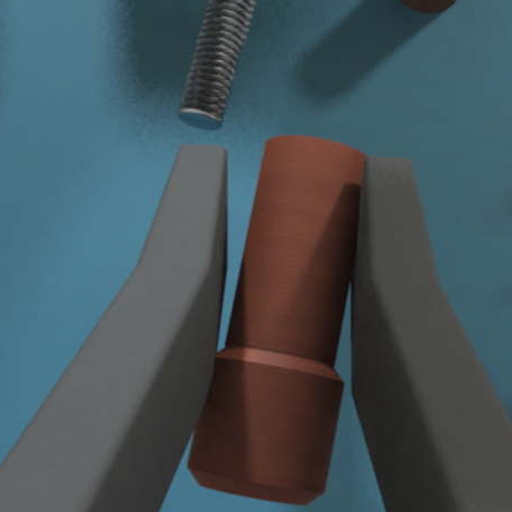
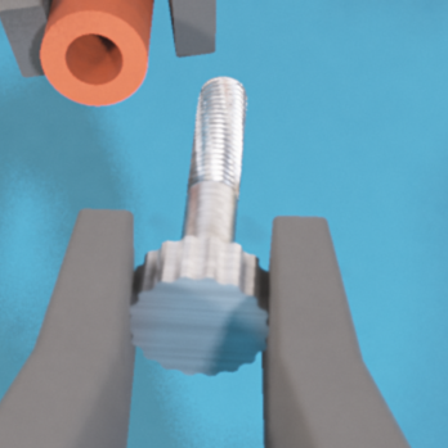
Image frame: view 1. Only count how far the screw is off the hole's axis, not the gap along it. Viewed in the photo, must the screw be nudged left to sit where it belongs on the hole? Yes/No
No

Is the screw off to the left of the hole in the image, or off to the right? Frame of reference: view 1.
It's off to the left.

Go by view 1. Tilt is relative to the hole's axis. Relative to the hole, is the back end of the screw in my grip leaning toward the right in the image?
Yes

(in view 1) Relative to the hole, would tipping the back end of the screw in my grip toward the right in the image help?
No

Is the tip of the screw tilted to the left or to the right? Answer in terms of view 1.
The tip is tilted to the left.

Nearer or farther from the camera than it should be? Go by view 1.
farther

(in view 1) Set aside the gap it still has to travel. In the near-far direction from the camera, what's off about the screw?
It's too far from the camera.

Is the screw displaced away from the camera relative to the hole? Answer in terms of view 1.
Yes

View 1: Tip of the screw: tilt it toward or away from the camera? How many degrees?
Away, 3°
